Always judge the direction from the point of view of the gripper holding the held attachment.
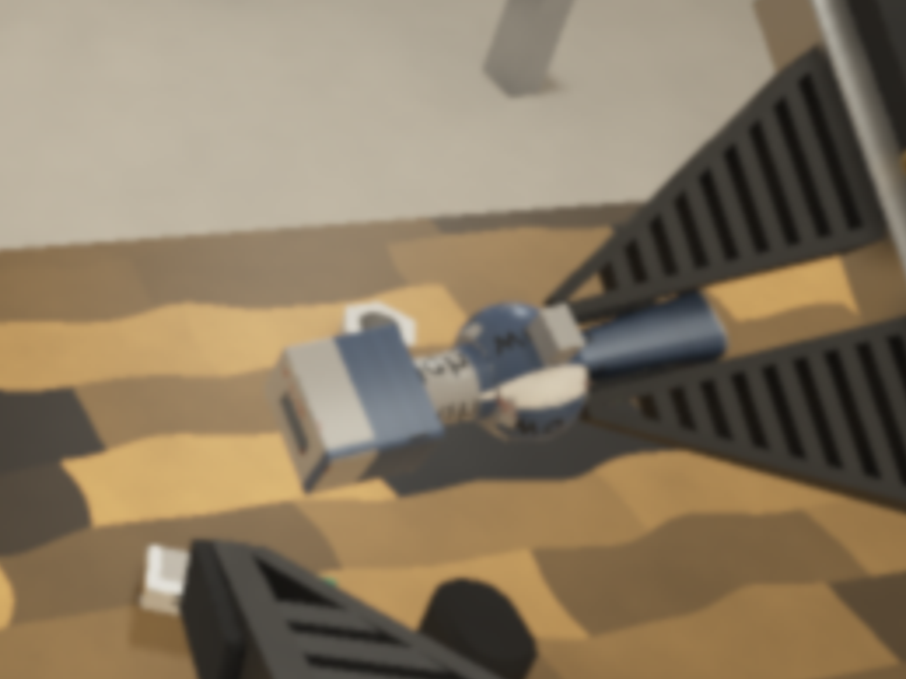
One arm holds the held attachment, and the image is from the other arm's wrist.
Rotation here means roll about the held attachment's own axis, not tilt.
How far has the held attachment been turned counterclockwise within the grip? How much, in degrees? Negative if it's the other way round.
-17
